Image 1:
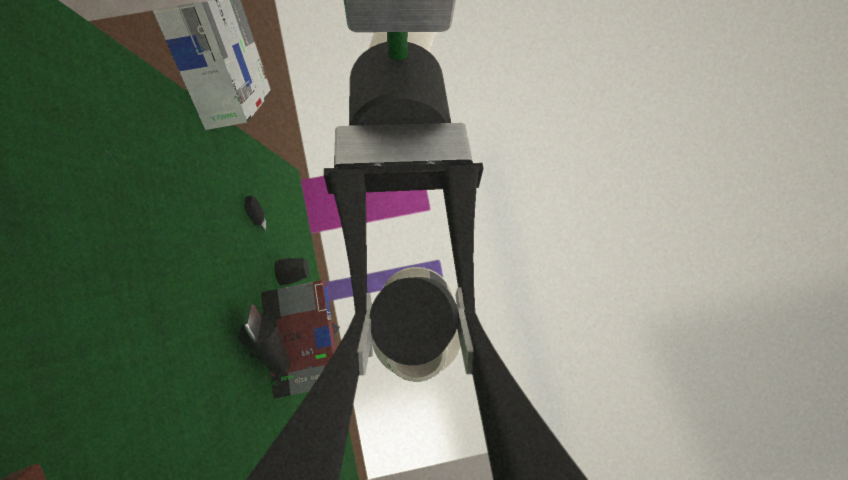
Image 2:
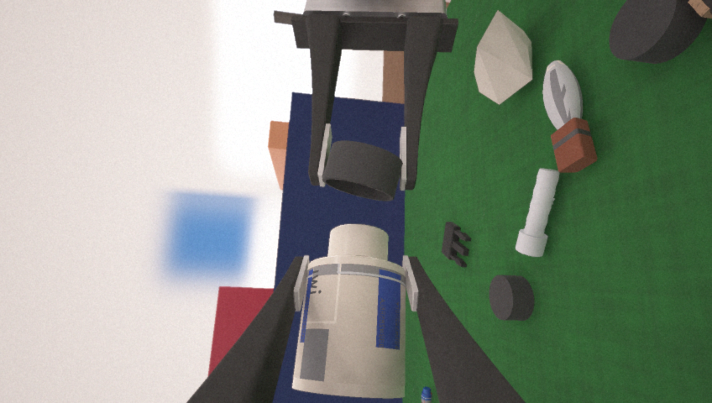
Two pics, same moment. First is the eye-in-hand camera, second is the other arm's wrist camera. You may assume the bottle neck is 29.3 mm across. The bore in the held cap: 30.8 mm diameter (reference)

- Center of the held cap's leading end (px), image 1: (419, 316)
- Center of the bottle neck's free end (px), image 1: (417, 354)
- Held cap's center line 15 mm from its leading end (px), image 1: (411, 320)
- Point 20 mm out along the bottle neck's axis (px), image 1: (417, 377)
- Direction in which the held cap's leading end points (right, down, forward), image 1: [0.18, 0.07, 0.98]
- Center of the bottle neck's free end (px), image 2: (359, 234)
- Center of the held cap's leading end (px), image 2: (357, 190)
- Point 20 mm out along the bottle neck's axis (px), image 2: (361, 198)
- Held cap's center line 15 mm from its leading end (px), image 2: (366, 159)
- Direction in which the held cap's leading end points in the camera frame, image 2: [-0.26, 0.96, -0.14]
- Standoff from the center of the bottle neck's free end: 12.5 mm
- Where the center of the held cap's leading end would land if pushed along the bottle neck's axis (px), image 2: (355, 215)
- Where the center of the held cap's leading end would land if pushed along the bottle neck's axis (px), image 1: (418, 305)

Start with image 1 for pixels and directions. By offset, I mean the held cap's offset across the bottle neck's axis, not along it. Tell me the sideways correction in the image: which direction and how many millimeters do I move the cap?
Left, 1.4 mm

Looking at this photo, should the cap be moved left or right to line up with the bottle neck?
It should be moved left.

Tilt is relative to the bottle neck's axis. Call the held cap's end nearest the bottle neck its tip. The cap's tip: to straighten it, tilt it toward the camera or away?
Toward, by 16.4°.

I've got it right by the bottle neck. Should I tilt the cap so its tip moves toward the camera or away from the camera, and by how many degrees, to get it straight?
Tip toward the camera, 16.4°

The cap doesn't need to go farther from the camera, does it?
Yes, it does.

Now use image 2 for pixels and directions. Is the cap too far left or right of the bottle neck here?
left

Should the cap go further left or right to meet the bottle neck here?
right
